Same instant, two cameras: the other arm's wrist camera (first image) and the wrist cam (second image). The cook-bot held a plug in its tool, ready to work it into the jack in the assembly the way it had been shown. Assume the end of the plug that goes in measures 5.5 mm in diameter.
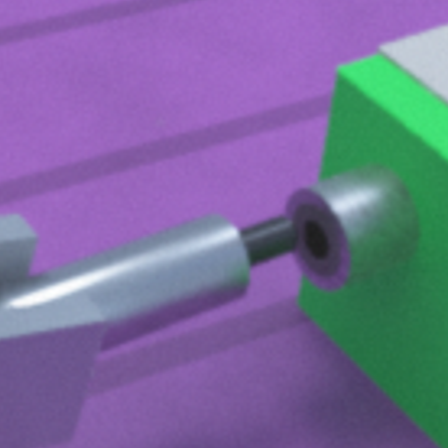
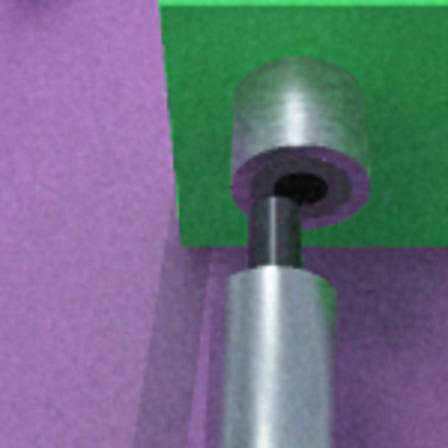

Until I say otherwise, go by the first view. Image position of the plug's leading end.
(290, 232)
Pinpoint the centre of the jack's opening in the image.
(316, 240)
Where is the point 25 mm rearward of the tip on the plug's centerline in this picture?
(134, 289)
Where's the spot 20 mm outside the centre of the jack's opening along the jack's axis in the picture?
(193, 286)
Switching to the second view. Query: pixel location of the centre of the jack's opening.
(300, 188)
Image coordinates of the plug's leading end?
(274, 206)
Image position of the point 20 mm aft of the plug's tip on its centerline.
(274, 393)
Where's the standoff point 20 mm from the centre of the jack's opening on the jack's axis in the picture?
(304, 369)
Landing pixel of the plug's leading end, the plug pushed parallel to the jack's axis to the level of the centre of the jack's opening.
(274, 186)
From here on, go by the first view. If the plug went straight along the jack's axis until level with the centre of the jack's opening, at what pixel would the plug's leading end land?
(304, 226)
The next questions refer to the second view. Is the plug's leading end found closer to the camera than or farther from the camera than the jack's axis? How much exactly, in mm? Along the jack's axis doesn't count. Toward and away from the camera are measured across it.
Closer, 0.4 mm
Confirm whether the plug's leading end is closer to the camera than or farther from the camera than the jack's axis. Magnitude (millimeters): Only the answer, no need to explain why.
Closer, 0.4 mm
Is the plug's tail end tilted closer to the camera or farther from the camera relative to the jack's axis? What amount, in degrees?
0°
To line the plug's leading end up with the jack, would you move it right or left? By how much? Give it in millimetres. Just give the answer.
Right, 2.7 mm
